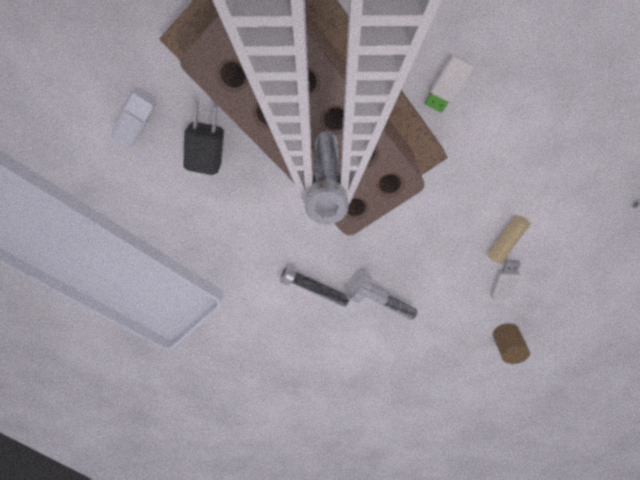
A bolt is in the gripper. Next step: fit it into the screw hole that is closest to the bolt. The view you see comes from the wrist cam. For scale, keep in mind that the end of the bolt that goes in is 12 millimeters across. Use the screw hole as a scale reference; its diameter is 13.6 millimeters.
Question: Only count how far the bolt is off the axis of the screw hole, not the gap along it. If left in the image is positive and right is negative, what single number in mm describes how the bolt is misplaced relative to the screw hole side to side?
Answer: +5 mm
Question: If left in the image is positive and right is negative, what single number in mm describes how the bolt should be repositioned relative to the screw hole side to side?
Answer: -5 mm
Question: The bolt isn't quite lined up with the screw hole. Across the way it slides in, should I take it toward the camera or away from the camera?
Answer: toward
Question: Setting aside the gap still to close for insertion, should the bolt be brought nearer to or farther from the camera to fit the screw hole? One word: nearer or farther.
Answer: nearer
